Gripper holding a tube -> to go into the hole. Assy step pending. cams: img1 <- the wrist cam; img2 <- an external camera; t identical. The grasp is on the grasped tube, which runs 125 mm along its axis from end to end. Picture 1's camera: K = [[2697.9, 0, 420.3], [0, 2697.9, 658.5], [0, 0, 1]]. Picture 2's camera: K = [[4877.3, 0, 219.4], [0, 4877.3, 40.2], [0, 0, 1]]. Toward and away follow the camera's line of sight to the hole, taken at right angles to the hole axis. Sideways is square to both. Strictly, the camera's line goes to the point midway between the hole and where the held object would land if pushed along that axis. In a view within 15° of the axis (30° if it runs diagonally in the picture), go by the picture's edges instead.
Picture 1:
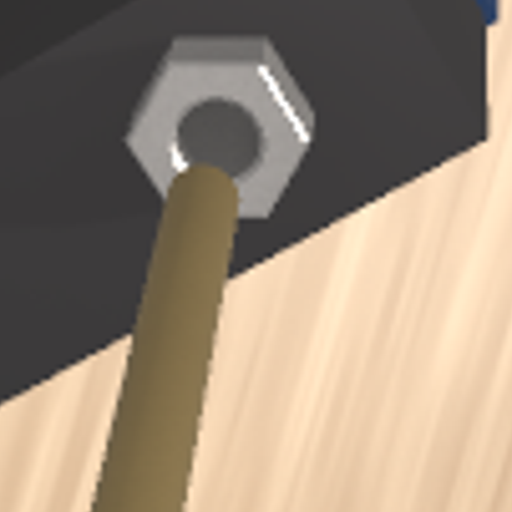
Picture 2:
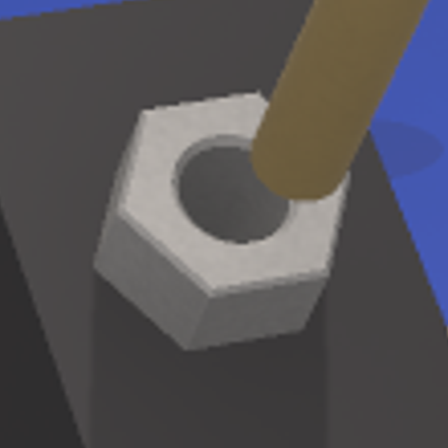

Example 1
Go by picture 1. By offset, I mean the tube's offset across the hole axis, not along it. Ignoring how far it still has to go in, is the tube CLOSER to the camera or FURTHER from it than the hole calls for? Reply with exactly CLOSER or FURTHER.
FURTHER
